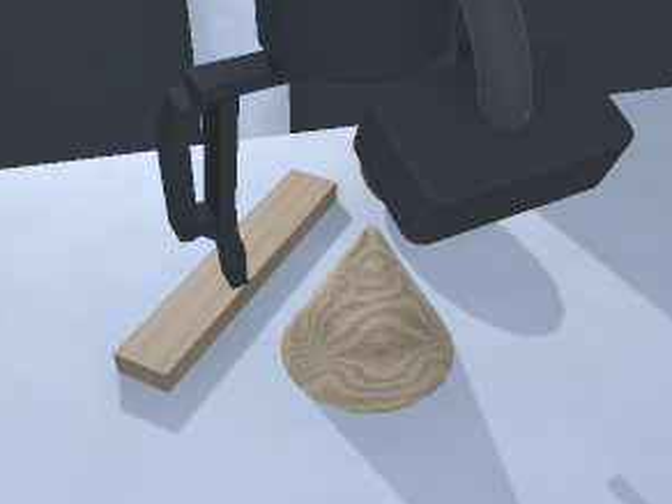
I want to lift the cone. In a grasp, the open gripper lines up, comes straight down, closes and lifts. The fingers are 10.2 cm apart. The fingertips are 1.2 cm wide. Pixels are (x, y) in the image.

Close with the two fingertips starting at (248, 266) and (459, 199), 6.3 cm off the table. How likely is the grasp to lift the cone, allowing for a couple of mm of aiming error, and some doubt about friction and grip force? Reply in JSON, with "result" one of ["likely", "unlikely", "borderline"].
{"result": "borderline"}
